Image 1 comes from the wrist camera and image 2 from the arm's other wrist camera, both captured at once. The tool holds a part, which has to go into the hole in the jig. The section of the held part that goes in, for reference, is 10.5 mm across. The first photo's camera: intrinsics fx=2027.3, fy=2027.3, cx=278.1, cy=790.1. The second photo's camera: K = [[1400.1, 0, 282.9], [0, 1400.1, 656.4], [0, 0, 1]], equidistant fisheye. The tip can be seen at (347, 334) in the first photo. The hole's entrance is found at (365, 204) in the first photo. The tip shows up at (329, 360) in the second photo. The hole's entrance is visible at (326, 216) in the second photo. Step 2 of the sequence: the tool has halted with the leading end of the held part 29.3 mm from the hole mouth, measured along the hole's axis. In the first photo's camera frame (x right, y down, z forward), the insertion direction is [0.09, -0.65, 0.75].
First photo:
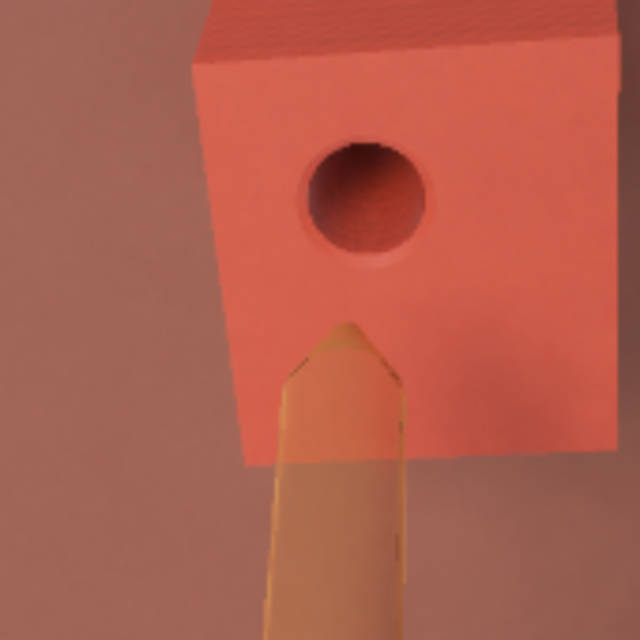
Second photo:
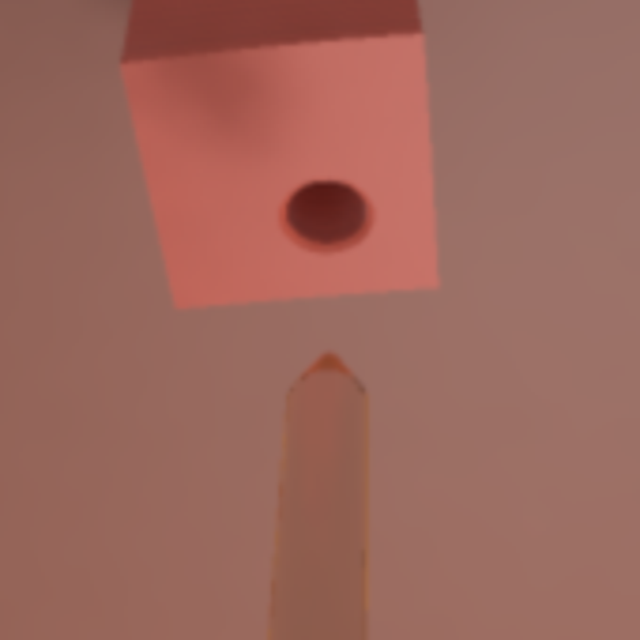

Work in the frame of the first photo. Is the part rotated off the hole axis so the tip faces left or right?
left
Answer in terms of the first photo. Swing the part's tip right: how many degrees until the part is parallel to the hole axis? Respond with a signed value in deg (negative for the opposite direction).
3
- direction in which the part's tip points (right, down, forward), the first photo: [0.05, -0.74, 0.67]
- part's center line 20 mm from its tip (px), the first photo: (340, 479)
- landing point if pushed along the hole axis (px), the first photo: (367, 190)
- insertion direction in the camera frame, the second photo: [0.00, -0.82, 0.57]
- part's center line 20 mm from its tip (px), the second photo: (325, 457)
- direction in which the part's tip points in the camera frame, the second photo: [0.05, -0.74, 0.67]
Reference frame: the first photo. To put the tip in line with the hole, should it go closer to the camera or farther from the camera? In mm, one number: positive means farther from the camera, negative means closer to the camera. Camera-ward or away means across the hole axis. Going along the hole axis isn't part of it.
1.5
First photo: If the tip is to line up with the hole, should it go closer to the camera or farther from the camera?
farther
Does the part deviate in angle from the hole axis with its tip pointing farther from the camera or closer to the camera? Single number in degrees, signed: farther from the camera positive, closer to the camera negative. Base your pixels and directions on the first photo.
-7
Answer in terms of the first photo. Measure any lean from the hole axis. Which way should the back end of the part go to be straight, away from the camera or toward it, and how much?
Toward the camera, 7 degrees.
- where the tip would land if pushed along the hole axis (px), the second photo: (325, 224)
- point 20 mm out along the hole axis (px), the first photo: (352, 299)
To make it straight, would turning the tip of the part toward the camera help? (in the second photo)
Yes
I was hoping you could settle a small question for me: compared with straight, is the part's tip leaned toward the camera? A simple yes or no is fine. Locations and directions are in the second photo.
No
